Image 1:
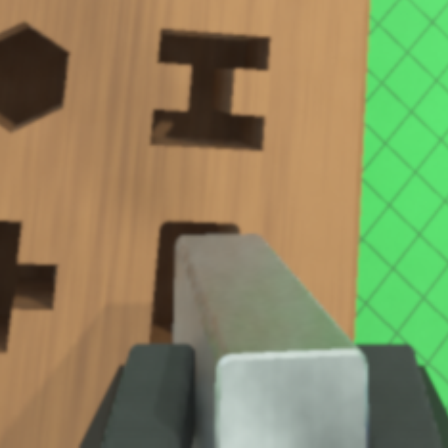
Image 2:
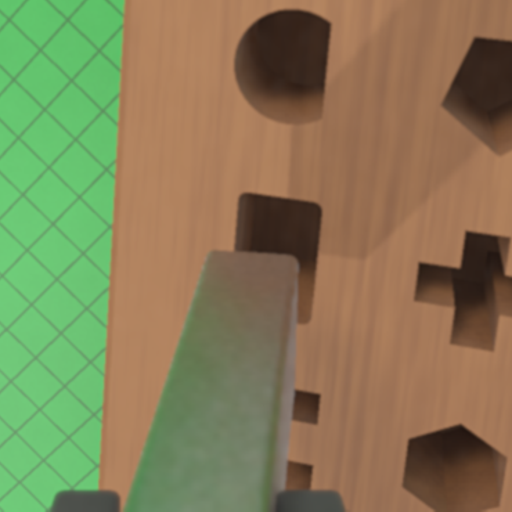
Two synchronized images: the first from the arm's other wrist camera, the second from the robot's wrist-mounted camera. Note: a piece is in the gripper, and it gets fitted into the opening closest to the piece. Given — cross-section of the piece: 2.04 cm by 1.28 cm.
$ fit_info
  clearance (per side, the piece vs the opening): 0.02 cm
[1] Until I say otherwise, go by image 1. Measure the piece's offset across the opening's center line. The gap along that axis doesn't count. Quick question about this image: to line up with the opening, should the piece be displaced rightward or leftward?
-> It should be displaced leftward.

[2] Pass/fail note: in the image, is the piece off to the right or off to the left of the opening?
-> Off to the right

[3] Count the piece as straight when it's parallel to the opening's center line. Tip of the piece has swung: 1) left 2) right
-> 2

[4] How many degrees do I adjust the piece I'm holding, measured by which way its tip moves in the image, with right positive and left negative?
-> -3°

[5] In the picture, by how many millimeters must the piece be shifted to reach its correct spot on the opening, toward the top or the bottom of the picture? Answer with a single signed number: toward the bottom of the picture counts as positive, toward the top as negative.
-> +1.1 mm

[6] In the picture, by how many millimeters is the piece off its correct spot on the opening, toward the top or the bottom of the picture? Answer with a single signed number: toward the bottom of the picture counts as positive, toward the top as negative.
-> -1.1 mm

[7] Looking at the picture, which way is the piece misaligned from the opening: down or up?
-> Up

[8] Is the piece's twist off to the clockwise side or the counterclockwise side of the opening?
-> counterclockwise

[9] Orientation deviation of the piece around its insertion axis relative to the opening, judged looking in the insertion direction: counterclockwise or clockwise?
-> counterclockwise

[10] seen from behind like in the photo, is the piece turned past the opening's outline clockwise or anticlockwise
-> anticlockwise
